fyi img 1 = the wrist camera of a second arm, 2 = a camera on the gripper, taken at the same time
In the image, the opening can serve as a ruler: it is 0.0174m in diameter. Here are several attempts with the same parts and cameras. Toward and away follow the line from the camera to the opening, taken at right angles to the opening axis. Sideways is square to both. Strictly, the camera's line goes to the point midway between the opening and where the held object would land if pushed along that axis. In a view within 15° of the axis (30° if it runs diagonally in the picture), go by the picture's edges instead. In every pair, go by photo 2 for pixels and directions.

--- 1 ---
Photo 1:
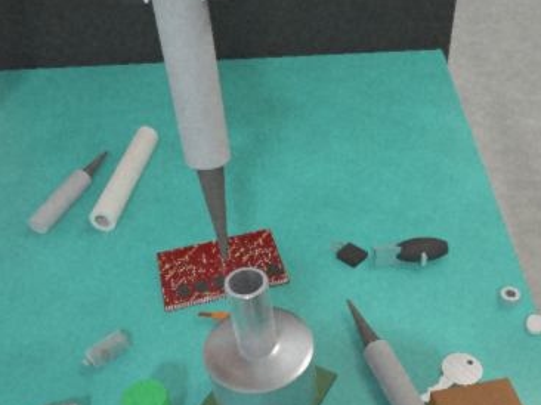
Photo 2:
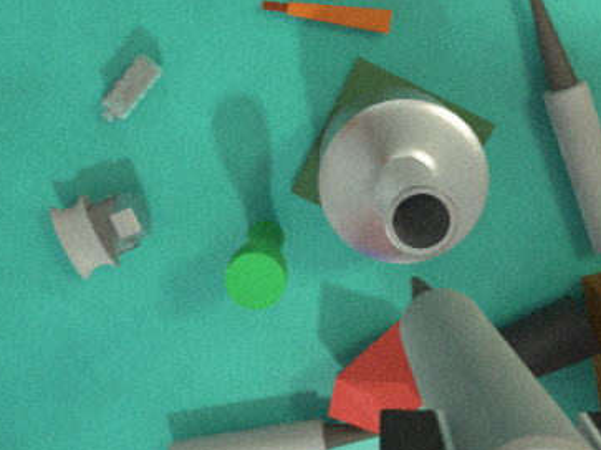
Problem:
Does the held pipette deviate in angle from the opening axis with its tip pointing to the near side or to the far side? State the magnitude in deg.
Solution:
8° to the far side
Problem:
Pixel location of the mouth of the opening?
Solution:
[421, 221]

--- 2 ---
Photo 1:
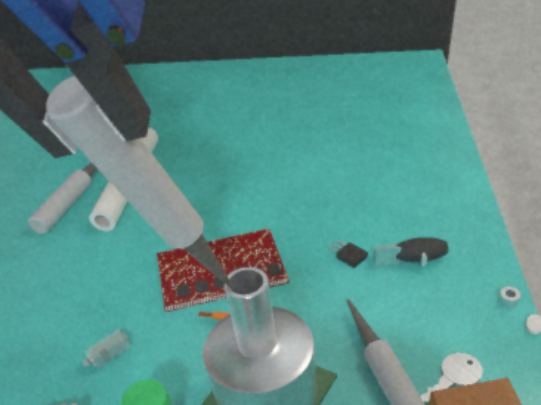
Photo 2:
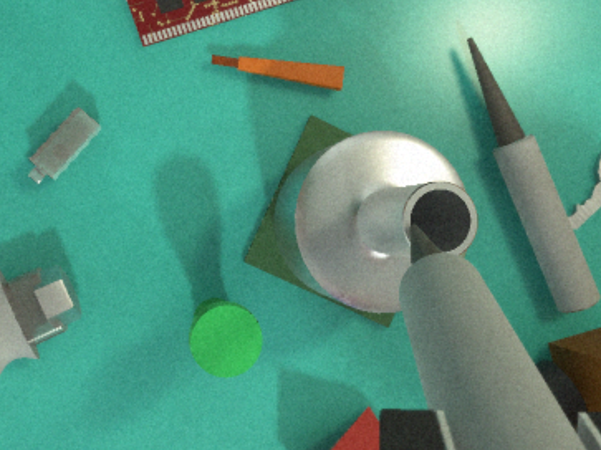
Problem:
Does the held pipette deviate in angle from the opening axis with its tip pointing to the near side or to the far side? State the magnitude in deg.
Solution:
12° to the far side
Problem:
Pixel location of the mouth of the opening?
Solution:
[440, 220]

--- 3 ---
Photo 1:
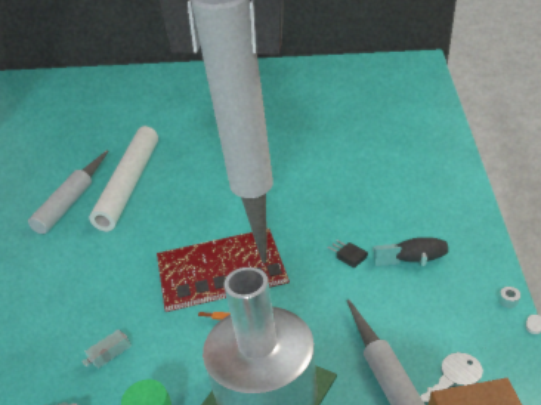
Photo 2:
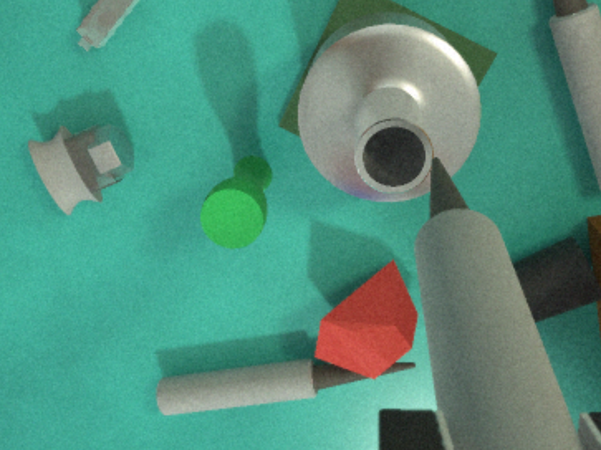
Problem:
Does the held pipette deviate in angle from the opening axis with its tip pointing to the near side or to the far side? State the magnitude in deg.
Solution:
5° to the near side
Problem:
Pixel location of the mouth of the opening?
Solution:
[393, 157]

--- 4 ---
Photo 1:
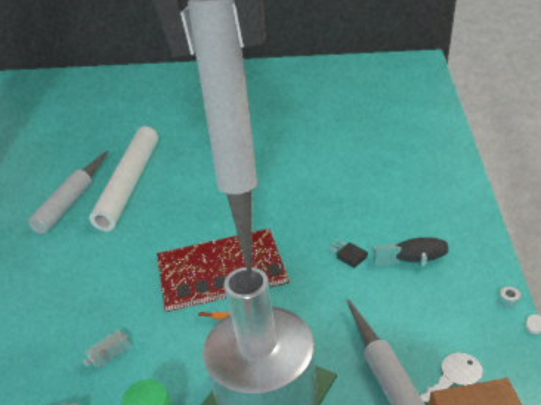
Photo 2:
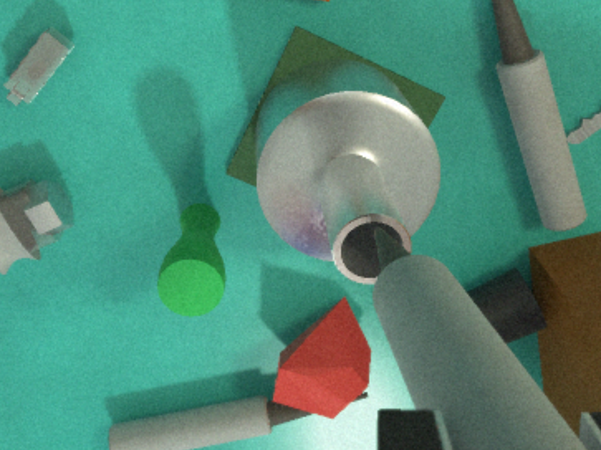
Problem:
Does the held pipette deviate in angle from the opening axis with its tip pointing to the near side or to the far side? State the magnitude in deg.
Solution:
9° to the far side
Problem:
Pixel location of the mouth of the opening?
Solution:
[372, 250]

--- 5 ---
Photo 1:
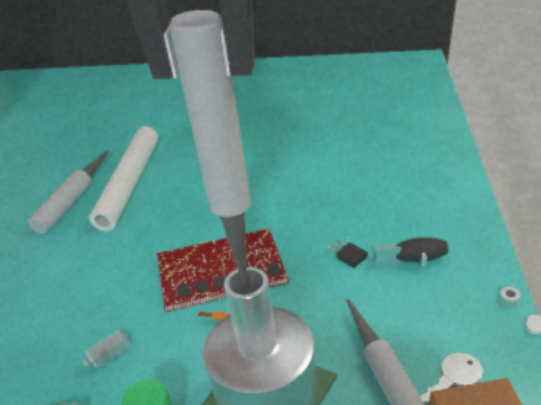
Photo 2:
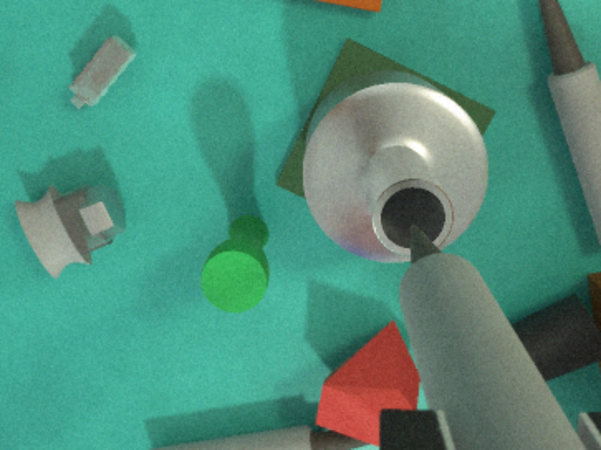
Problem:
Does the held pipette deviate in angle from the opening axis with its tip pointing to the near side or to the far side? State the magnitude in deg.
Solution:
1° to the far side
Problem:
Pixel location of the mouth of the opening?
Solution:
[412, 218]
